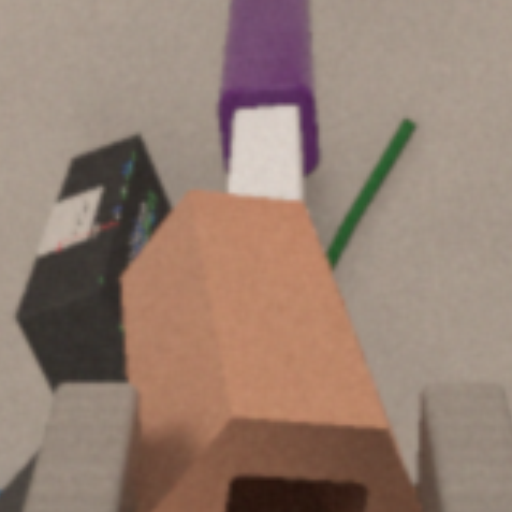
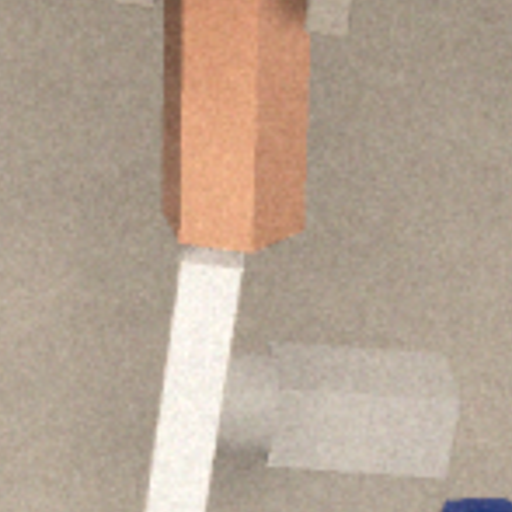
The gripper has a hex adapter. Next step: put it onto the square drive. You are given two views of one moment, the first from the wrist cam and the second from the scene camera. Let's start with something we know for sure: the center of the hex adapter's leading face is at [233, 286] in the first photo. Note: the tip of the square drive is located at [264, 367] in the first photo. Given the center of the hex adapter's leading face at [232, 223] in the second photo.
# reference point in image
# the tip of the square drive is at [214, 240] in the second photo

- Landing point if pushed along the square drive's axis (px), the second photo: [223, 283]
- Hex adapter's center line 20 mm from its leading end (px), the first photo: [254, 378]
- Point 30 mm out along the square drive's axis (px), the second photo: [241, 62]
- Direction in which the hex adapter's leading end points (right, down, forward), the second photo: [0.04, 0.90, 0.43]

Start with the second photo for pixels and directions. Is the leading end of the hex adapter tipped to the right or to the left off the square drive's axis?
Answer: Right
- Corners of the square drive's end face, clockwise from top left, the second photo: [189, 226], [239, 233], [239, 255], [188, 248]
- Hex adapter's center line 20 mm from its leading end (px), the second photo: [234, 98]
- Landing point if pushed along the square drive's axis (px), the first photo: [235, 247]
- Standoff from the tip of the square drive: 10 mm

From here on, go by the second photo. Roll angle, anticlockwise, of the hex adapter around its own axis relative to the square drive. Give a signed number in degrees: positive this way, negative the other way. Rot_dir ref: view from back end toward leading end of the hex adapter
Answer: -14

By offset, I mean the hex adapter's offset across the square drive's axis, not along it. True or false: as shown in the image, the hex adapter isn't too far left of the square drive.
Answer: True

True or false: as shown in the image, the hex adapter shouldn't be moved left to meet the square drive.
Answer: False

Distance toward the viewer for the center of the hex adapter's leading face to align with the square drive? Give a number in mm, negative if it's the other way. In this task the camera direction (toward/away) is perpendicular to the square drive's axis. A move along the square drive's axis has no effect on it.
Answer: -14

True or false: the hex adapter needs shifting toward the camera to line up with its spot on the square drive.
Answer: False
